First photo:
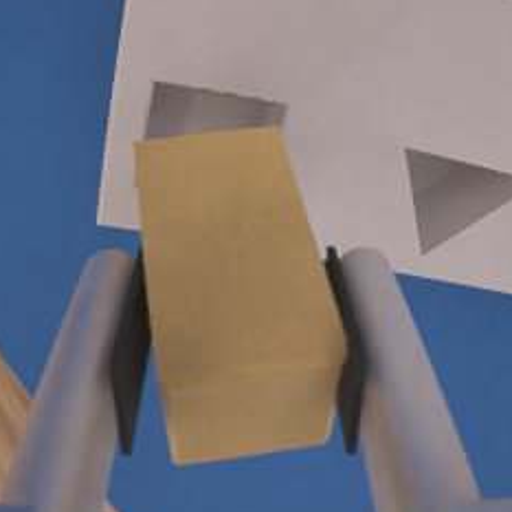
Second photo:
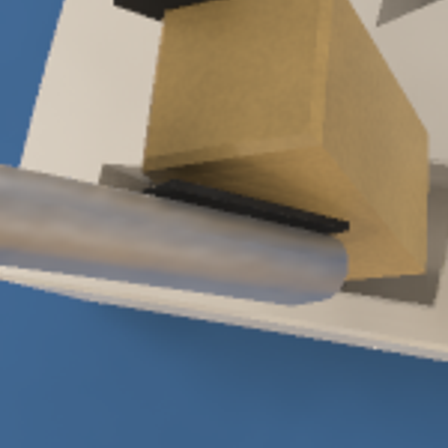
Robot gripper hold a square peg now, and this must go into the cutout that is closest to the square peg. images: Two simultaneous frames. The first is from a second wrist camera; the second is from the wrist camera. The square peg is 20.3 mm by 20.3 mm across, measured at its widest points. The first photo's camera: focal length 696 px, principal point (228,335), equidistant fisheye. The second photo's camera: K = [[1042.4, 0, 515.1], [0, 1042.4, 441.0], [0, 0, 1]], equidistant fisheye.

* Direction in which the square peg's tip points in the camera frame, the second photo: [0.19, 0.18, 0.97]
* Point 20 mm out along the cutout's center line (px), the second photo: (326,191)
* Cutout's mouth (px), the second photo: (379,225)
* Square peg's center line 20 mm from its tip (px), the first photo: (227,283)
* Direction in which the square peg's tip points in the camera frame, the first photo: [-0.15, -0.80, 0.58]
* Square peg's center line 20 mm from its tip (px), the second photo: (304,149)
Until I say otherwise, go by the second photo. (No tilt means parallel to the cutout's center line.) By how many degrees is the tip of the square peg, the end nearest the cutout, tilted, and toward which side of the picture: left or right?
1.6° to the left
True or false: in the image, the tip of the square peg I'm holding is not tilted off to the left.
False
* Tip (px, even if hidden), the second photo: (357,212)
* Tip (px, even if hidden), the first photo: (207,182)
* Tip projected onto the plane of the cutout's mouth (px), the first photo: (208,147)
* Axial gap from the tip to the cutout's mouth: 8.6 mm
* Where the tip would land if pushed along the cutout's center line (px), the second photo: (379,225)
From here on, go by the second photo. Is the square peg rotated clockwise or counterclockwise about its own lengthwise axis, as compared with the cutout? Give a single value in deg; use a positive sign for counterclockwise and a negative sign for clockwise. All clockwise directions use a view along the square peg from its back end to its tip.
13.3
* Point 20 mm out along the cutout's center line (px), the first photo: (205,235)
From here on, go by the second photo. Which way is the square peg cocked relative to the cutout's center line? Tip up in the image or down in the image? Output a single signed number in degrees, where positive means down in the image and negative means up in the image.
8.9
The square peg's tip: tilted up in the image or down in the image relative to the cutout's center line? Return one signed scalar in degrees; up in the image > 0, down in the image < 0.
-8.9
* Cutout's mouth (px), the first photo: (208,147)
